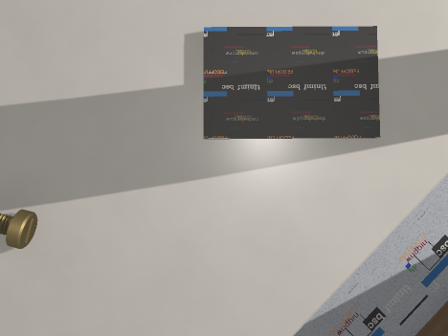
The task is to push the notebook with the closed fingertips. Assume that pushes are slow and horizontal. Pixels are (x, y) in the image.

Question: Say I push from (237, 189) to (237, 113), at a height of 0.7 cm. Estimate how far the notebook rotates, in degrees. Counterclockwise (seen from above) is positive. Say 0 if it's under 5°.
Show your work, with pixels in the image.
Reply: In the image, it goes mostly up.
The center of mass is at (290, 82).
The push's line passes left of the center of mass.
Pushing up, left of the center of mass, turns it clockwise.
Answer: -16
